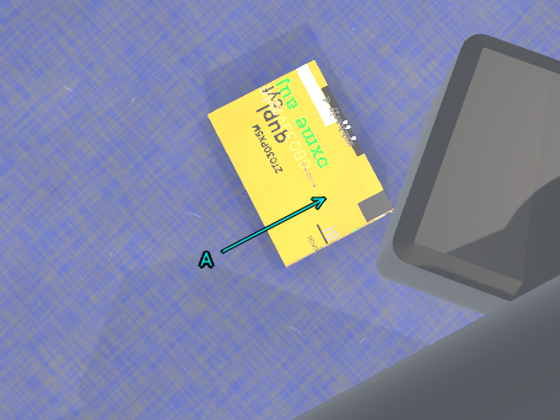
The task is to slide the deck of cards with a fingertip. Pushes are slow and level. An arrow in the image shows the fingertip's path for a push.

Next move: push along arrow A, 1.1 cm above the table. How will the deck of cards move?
It slides, and turns counterclockwise by about 35° (seen from above).
